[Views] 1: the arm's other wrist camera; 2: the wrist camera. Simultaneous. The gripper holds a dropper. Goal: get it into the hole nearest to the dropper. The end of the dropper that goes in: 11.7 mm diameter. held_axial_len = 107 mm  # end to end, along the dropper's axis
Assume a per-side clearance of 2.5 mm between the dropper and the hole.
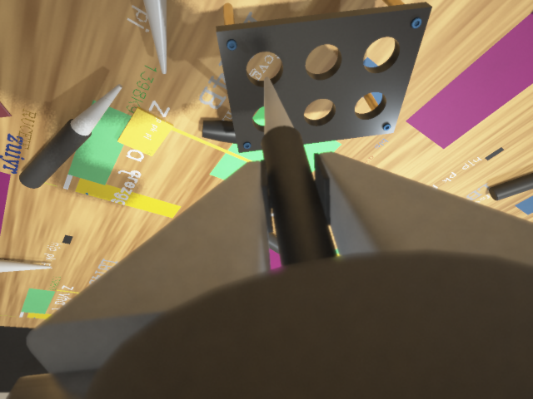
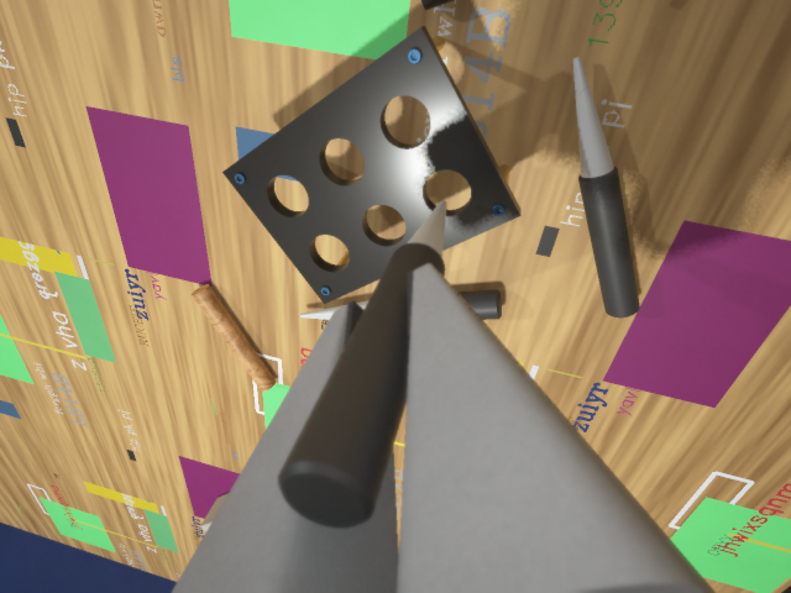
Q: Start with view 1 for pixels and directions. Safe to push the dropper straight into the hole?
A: Yes. It's lined up and straight, so slide it straight in.
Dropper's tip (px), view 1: (266, 79)
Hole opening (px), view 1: (264, 70)
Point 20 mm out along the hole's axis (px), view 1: (270, 94)
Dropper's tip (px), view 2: (443, 203)
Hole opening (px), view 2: (446, 193)
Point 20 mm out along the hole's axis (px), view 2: (436, 217)
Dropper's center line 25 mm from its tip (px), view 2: (429, 237)
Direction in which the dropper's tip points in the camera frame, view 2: [0.23, -0.53, 0.82]
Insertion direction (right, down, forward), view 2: [0.23, -0.53, 0.82]
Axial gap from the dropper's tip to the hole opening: 8.6 mm
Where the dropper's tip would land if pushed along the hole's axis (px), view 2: (447, 194)
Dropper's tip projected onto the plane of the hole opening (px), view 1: (264, 69)
